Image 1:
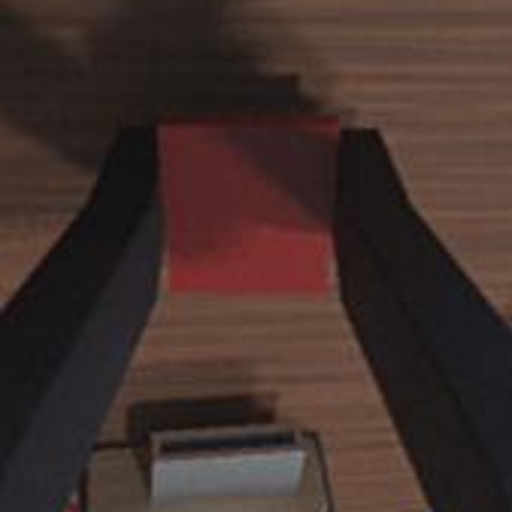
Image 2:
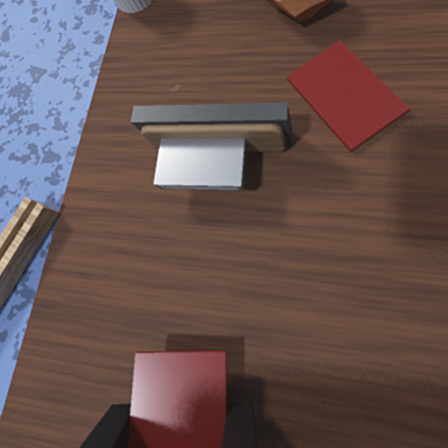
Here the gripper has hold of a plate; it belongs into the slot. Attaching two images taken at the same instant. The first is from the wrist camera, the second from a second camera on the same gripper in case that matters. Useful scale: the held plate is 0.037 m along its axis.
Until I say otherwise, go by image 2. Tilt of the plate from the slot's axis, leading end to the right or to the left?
left
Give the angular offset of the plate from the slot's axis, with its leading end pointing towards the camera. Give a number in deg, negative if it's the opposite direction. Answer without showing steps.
-2
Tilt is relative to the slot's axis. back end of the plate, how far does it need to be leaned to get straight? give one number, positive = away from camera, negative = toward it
+2°
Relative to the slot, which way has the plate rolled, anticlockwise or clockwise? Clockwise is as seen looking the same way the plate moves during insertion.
clockwise
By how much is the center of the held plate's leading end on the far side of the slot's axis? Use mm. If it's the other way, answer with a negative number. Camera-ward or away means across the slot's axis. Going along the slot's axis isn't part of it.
0.0
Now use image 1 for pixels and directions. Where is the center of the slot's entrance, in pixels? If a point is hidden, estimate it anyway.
(228, 441)
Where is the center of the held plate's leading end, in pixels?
(248, 288)
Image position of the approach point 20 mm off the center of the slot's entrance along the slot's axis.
(237, 381)
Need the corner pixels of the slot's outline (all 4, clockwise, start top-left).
(159, 439), (293, 429), (296, 444), (161, 454)
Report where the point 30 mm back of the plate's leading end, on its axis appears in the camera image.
(248, 155)
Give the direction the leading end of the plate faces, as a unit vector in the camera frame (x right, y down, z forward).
[0.00, 0.71, 0.71]
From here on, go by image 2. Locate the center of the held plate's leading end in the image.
(181, 351)
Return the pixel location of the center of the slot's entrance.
(199, 187)
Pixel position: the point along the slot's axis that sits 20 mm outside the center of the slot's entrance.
(191, 252)
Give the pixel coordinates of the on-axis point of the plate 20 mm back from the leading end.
(177, 440)
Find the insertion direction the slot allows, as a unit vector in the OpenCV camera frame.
[0.07, -0.93, 0.37]
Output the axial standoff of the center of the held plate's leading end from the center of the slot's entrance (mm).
46.1 mm
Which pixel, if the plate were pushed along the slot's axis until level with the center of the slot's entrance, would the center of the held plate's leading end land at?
(200, 188)
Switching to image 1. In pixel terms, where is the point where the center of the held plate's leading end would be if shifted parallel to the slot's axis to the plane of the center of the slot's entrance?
(226, 441)
